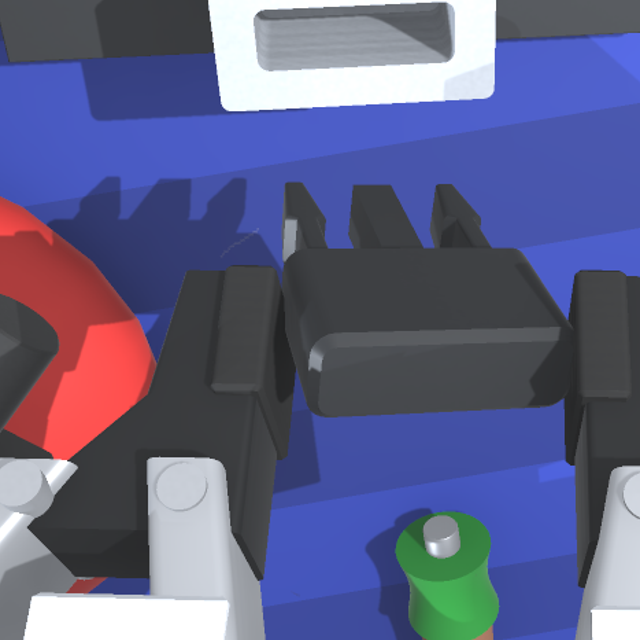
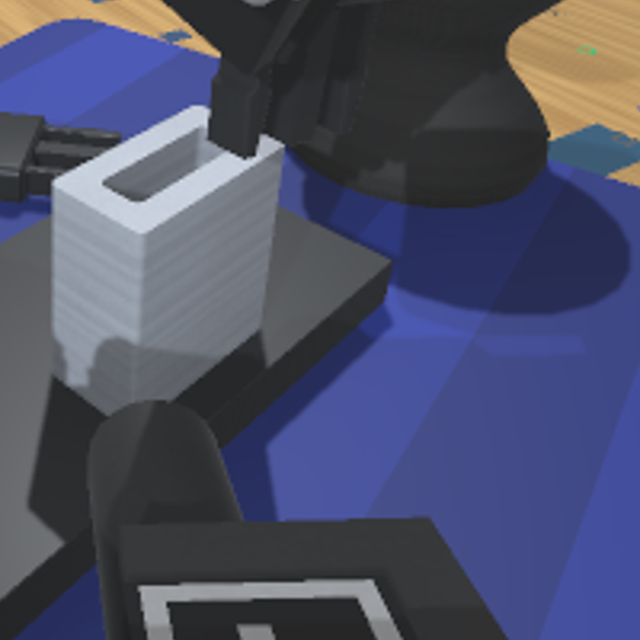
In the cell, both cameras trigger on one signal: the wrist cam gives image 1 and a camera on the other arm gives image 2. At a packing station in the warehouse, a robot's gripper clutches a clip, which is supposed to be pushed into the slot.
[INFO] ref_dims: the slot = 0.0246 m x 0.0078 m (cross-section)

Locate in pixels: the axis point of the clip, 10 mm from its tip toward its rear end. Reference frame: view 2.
(294, 65)

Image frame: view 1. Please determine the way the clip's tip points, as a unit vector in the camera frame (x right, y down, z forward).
[-0.26, -0.55, 0.80]

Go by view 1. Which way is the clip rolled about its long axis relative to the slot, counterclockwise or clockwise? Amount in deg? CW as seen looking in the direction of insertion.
Clockwise, 9°

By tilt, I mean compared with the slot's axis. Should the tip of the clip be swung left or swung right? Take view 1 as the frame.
It should be swung right.

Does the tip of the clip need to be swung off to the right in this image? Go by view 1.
Yes.

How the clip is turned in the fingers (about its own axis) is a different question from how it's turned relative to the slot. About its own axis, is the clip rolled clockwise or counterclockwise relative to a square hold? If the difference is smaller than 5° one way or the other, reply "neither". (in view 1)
Clockwise

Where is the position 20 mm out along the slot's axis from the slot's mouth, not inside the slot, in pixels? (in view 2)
(181, 41)

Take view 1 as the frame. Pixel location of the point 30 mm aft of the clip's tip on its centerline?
(428, 336)

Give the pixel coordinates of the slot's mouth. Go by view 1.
(355, 36)

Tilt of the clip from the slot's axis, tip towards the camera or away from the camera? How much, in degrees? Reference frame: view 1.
Away, 1°

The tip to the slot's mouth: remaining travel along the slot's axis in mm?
12 mm

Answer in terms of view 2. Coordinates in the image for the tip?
(280, 136)

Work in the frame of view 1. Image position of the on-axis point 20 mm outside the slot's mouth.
(364, 103)

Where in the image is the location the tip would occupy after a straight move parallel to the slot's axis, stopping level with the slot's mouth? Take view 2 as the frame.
(270, 209)

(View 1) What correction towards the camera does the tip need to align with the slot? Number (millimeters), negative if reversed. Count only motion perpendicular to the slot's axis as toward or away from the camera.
+17

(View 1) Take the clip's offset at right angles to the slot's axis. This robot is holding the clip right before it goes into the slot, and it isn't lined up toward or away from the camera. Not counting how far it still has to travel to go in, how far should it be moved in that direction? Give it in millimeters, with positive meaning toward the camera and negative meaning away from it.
+17 mm

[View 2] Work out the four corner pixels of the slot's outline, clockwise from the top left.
(97, 183), (202, 124), (242, 142), (138, 205)

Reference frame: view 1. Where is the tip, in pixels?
(368, 208)

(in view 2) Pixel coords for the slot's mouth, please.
(172, 162)

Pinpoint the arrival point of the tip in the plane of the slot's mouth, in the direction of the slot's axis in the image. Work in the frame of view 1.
(363, 165)

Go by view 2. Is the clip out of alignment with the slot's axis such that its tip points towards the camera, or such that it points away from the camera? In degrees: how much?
Towards, 8°

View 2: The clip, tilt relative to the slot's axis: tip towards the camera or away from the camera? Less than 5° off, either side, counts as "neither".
Towards

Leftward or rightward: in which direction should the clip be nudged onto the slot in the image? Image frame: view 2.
Leftward

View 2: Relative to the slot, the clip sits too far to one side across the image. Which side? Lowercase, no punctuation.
right

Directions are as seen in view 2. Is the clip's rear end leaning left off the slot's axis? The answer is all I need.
No

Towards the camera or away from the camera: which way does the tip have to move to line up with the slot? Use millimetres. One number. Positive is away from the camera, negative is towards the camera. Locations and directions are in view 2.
+10

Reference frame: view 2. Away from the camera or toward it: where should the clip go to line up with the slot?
Away from it
